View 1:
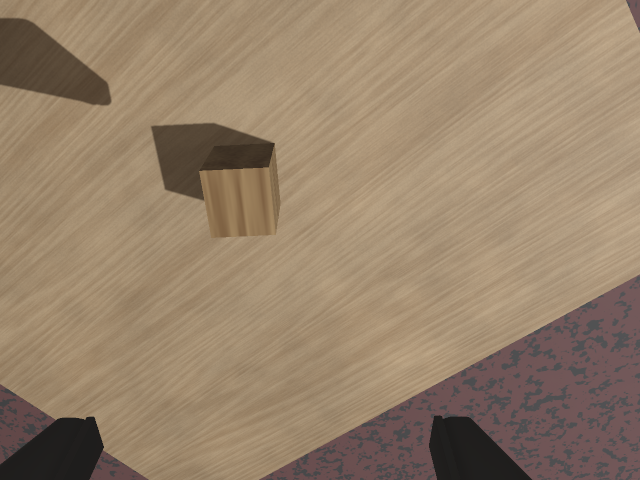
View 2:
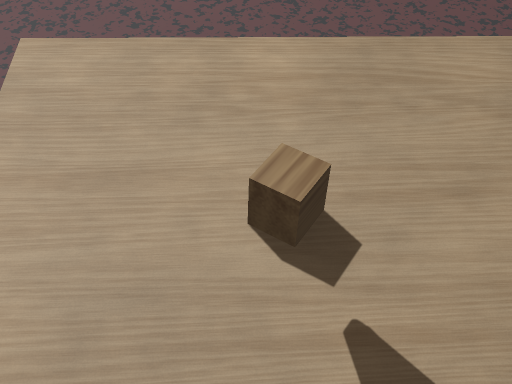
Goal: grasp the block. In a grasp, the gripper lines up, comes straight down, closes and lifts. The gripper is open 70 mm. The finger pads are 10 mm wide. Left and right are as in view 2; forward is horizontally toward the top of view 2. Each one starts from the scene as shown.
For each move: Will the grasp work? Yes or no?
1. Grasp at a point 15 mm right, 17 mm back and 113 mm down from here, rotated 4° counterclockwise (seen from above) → Yes
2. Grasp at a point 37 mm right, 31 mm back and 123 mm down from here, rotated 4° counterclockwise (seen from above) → No
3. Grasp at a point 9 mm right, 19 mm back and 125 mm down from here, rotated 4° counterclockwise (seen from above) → Yes
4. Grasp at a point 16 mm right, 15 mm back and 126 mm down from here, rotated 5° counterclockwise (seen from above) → Yes
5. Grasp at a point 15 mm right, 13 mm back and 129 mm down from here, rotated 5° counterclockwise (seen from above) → Yes
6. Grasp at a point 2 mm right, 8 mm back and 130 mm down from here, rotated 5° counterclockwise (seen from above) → Yes
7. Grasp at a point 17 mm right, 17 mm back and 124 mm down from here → Yes
